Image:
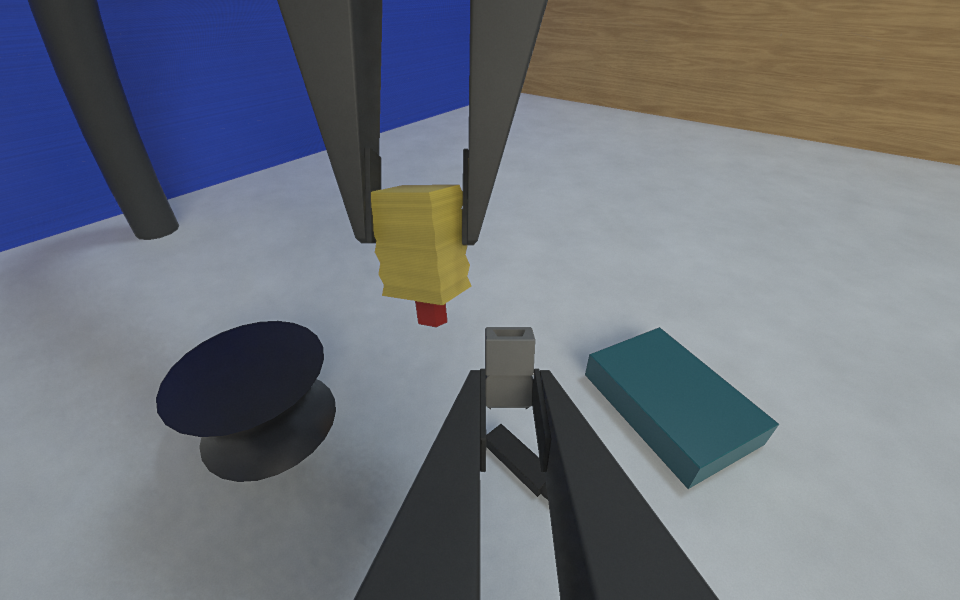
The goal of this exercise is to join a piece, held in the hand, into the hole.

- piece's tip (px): [431, 323]
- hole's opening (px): [509, 332]
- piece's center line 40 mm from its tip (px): [414, 190]

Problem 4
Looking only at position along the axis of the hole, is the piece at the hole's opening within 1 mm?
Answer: yes
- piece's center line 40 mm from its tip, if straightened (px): [425, 189]
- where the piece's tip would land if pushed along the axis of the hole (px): [431, 324]

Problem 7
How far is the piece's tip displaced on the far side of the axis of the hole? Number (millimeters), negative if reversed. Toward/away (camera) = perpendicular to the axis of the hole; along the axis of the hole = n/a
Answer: 6.8

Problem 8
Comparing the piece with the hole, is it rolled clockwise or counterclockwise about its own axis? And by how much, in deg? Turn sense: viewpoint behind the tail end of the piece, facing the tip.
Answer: clockwise, 29°

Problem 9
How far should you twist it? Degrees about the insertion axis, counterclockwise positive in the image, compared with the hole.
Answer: +29

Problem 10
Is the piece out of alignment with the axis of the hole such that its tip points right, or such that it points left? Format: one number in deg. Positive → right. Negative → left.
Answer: 4
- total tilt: 4°
